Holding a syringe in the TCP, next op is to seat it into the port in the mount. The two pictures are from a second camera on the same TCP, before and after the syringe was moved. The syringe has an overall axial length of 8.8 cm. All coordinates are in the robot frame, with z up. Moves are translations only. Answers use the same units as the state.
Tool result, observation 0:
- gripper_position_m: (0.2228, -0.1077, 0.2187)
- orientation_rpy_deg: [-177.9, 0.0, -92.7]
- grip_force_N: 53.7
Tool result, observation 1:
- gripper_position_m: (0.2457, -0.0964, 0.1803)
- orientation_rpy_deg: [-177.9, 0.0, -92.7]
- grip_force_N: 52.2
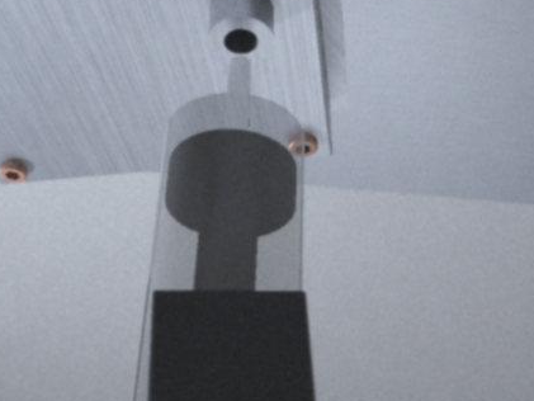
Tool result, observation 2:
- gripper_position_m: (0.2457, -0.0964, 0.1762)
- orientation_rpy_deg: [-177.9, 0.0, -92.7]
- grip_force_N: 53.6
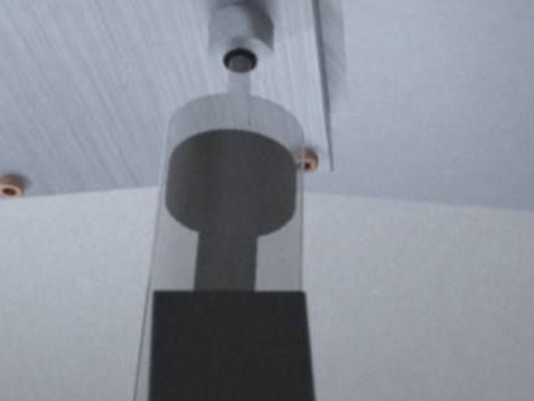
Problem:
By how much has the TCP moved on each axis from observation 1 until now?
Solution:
(0.0000, 0.0000, -0.0041)
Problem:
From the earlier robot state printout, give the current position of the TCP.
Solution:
(0.2457, -0.0964, 0.1762)
